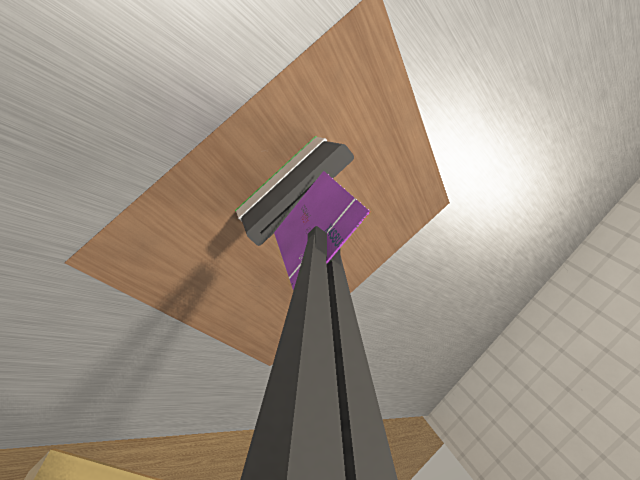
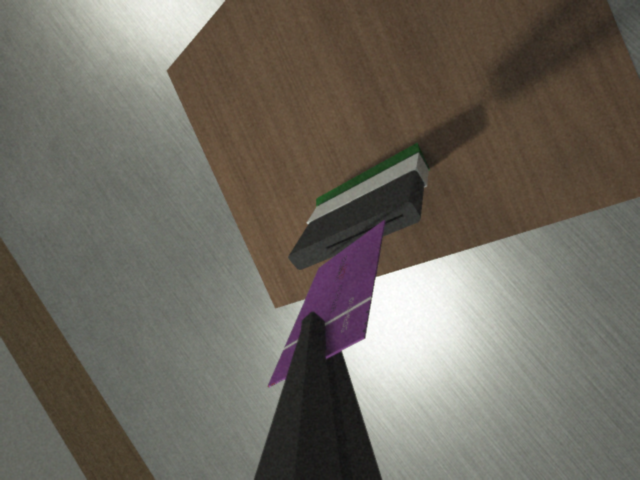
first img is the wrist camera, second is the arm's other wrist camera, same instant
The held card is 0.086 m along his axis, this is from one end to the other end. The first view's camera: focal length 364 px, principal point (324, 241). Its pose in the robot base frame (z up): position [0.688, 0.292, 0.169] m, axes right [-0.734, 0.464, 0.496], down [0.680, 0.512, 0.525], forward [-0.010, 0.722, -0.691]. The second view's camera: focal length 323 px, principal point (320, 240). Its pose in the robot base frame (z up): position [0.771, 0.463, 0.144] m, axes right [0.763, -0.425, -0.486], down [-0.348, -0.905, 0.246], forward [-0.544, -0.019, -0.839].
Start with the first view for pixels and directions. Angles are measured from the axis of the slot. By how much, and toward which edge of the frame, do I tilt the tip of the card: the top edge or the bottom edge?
4.8° toward the bottom edge
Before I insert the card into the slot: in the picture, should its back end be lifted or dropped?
Lifted
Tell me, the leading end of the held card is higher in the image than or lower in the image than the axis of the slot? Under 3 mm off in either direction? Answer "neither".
Higher
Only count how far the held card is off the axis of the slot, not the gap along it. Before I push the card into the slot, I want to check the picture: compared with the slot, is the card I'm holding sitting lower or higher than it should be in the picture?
higher
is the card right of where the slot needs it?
yes
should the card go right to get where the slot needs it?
no
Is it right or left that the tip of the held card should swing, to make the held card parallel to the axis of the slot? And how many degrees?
Left, 2.8 deg
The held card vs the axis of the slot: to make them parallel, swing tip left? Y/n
Yes
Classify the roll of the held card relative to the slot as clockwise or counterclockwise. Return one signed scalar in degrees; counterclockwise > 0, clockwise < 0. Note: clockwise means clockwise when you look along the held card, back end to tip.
10.8
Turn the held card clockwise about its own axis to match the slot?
Yes
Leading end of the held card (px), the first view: (298, 202)
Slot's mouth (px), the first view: (289, 207)
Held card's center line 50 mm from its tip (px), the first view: (315, 228)
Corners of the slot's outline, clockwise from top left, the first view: (260, 232), (316, 180), (317, 182), (262, 233)
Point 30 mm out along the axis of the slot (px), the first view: (299, 217)
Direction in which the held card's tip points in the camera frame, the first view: [-0.24, -0.39, 0.89]
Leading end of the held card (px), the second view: (349, 245)
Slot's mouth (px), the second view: (361, 233)
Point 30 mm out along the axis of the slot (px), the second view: (350, 264)
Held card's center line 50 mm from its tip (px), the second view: (331, 301)
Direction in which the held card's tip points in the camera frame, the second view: [0.24, -0.50, 0.83]
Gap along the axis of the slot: 9 mm
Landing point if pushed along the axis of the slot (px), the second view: (352, 237)
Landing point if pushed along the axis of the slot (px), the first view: (296, 200)
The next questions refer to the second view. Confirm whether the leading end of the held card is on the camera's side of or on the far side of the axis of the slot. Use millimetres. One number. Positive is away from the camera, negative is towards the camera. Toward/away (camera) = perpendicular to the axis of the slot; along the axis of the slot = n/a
5
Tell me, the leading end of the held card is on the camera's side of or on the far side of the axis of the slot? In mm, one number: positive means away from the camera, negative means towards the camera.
5
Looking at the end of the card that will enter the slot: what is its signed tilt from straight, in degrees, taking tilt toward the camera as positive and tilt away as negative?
-5.3°
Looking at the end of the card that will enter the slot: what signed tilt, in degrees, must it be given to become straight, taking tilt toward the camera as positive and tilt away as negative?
5.3°
